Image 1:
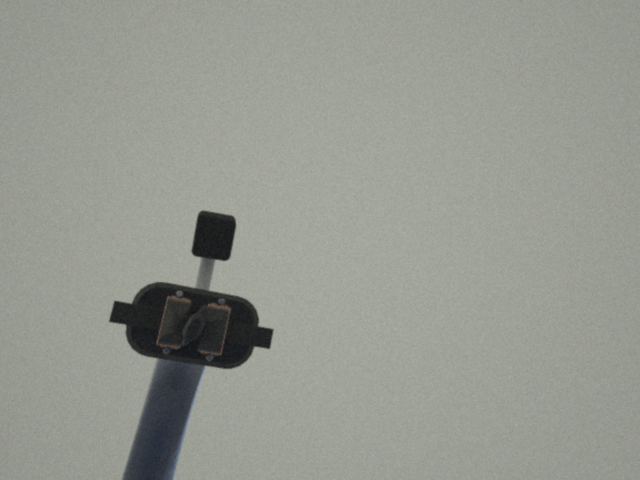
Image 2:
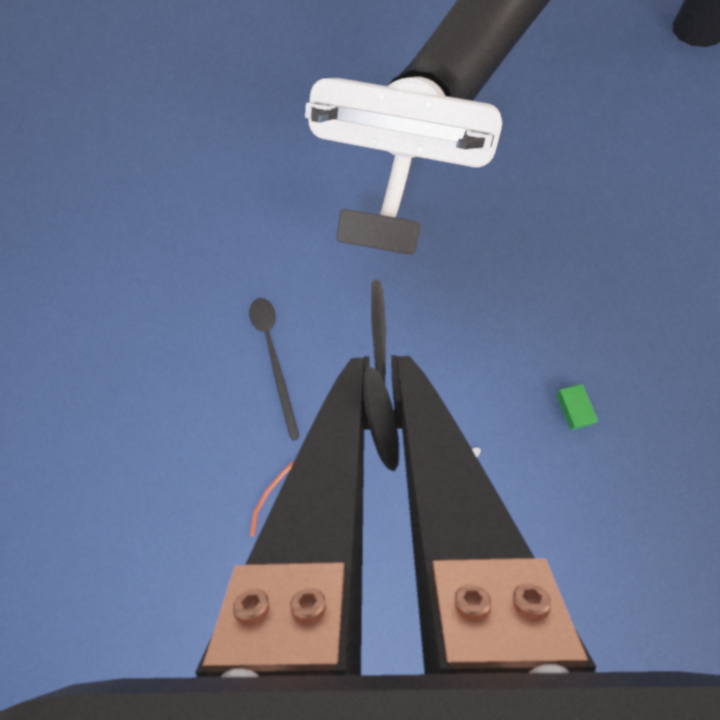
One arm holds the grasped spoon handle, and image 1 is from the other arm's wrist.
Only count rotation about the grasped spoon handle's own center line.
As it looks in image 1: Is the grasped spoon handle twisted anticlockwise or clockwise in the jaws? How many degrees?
Clockwise, 17°
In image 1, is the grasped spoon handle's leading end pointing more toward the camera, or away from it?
Toward
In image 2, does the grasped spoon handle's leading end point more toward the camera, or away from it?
Away
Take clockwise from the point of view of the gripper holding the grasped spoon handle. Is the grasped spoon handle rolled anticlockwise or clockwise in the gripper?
Anticlockwise
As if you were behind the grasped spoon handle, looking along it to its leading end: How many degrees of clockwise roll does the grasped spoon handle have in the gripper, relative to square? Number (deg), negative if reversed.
-17
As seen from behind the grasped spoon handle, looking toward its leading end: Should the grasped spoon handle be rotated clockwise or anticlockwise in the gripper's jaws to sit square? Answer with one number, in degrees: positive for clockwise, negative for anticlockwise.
17
